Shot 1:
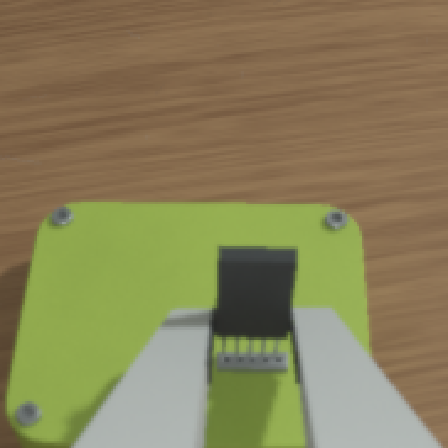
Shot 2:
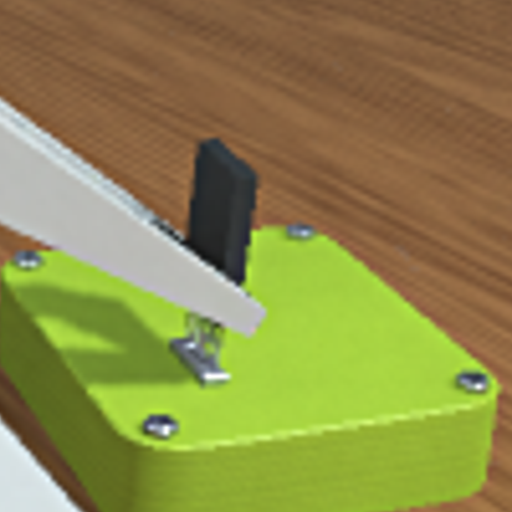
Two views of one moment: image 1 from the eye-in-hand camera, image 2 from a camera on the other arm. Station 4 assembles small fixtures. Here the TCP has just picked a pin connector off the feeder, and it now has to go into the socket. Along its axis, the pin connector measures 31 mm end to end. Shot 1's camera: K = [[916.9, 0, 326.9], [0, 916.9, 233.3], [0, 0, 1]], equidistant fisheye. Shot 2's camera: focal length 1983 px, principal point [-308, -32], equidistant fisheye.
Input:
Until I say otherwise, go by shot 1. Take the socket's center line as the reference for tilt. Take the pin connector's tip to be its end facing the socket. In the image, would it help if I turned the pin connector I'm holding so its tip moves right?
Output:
Yes
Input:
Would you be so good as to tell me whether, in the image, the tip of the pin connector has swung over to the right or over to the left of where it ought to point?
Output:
It has swung 3° over to the left.
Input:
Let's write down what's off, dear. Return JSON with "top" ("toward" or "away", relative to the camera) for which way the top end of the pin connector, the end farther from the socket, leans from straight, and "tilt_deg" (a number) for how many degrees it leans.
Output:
{"top": "away", "tilt_deg": 2}
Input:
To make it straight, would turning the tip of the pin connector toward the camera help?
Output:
No
